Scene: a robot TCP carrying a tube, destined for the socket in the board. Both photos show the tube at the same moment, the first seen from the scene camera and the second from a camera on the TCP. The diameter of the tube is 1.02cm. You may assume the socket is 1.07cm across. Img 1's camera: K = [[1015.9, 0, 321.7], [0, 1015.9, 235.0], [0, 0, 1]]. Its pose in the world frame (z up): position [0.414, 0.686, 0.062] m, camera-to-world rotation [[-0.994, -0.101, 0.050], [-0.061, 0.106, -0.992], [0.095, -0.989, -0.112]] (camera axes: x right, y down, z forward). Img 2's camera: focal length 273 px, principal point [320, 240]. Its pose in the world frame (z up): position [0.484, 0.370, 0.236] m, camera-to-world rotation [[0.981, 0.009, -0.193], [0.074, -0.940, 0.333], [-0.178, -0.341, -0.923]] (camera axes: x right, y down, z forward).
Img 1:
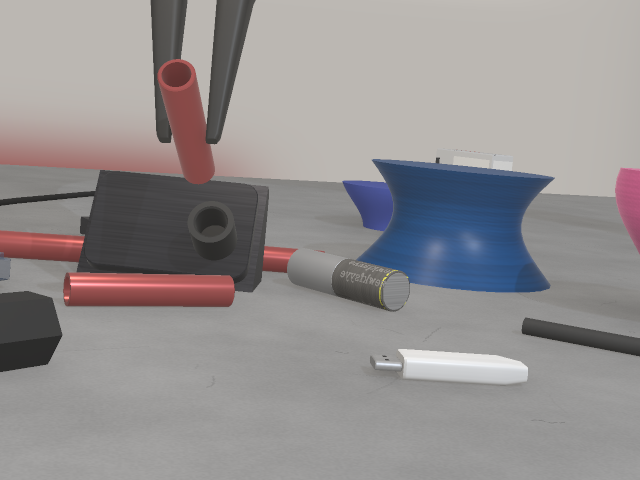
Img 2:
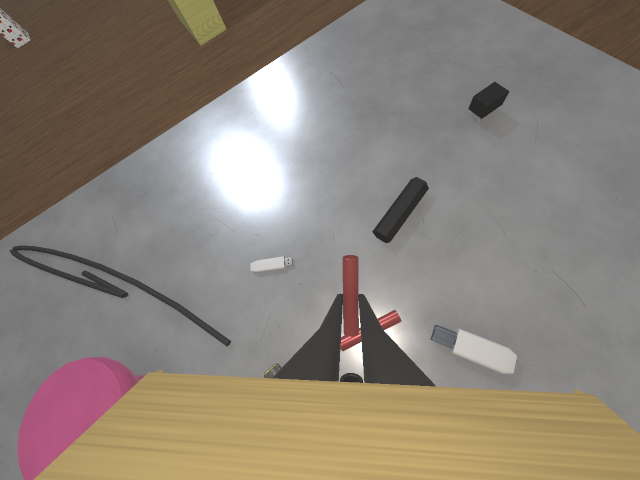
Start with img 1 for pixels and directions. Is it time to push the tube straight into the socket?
Yes. It's lined up and straight, so guide it straight in.
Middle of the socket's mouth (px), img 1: [210, 221]
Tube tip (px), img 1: [198, 169]
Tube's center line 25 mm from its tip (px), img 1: [188, 127]
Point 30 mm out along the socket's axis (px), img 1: [200, 180]
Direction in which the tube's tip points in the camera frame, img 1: [0.00, 0.42, 0.91]
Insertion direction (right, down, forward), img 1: [0.00, 0.42, 0.91]
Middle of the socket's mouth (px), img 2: [351, 380]
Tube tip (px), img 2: [351, 332]
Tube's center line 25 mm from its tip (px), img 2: [350, 297]
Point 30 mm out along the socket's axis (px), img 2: [351, 341]
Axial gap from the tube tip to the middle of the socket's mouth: 36.4 mm
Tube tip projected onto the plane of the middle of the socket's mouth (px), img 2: [351, 380]
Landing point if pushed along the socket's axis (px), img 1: [210, 221]
